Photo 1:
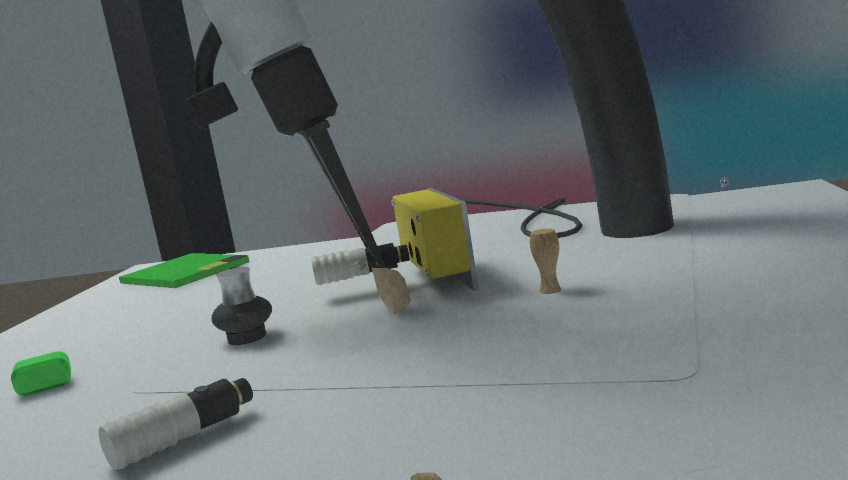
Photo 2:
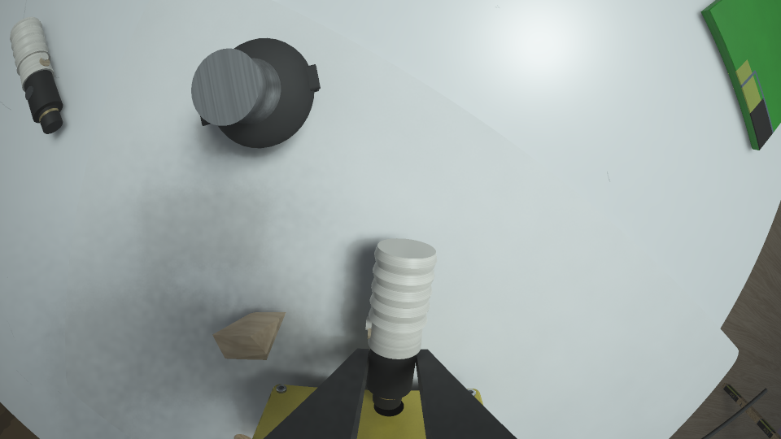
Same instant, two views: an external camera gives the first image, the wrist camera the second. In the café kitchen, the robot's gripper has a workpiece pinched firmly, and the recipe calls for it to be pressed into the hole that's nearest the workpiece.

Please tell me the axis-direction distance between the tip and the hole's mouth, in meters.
0.0026 m

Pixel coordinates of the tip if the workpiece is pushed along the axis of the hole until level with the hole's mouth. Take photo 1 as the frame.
(411, 251)

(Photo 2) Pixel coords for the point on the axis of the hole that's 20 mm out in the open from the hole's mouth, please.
(389, 375)

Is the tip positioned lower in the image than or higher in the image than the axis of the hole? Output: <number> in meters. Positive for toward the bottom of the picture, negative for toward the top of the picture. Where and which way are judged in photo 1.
0.0013

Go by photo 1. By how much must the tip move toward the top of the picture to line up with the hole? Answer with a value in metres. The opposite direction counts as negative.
0.0013

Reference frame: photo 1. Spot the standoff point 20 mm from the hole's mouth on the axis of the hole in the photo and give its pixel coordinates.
(386, 255)

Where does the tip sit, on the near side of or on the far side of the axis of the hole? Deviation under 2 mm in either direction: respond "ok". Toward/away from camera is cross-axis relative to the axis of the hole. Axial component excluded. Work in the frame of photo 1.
ok

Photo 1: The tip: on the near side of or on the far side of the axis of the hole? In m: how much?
near side, 0.0008 m

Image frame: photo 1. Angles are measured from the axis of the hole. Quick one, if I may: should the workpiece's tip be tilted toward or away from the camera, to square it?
Away

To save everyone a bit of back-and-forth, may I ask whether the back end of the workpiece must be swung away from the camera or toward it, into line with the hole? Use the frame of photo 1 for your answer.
Toward

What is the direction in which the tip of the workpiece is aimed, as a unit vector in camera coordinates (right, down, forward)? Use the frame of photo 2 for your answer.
[-0.10, 0.96, 0.25]

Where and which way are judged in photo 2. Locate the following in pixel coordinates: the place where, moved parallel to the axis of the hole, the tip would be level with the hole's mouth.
(386, 404)

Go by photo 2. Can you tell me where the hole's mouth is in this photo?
(388, 406)

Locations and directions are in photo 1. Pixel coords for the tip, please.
(408, 252)

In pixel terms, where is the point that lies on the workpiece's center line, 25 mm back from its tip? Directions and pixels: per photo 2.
(392, 360)

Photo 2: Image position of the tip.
(386, 400)

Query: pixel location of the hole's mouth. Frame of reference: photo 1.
(410, 250)

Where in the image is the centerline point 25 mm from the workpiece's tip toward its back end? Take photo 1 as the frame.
(377, 258)

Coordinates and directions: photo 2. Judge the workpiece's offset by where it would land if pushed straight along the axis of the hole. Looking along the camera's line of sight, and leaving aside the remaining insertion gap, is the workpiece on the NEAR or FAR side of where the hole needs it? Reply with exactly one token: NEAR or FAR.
FAR

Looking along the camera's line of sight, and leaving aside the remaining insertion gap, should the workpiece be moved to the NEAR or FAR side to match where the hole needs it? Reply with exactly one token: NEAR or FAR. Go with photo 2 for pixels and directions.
NEAR
